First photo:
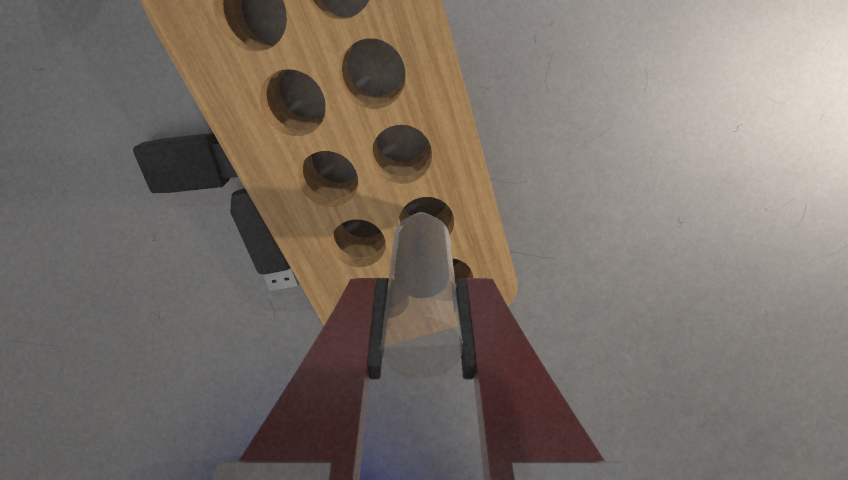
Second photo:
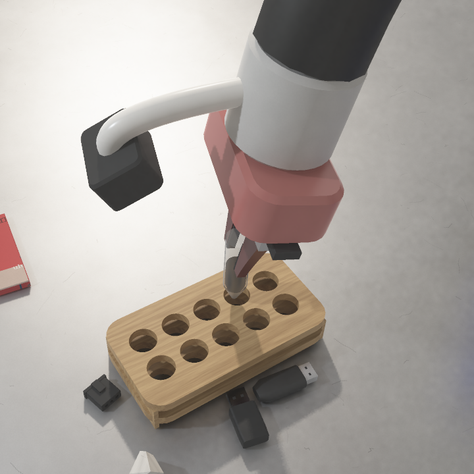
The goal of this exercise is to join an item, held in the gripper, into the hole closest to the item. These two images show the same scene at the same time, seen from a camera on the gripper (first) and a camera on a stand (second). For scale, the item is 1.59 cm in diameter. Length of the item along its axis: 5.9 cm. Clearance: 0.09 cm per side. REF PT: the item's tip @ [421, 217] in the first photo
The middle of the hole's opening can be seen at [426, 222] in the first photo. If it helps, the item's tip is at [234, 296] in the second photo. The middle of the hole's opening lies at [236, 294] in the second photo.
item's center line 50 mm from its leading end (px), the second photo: [237, 247]
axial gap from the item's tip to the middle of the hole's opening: 1.1 mm
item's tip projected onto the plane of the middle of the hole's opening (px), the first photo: [421, 216]
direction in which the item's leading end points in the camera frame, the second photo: [-0.05, 0.66, 0.75]
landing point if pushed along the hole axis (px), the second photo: [234, 297]
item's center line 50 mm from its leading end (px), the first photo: [421, 320]
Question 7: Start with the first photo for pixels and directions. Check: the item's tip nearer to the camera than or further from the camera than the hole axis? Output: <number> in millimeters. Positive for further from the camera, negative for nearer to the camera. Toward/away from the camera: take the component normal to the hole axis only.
-2.4
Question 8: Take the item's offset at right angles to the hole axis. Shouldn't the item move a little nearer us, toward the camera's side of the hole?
No
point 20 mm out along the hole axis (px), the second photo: [238, 275]
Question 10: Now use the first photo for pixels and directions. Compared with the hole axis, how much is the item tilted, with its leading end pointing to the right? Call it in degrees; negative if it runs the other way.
2
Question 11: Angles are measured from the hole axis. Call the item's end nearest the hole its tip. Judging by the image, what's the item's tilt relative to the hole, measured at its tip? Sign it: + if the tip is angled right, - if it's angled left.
2°
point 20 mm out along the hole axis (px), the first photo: [429, 254]
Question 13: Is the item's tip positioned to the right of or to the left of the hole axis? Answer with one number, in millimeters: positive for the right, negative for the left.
-1.3
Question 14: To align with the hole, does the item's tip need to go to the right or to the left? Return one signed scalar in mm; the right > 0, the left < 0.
1.3
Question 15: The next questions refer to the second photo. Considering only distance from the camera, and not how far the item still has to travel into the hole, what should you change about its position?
Move it farther from the camera
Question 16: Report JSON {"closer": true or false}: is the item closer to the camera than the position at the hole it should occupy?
{"closer": true}
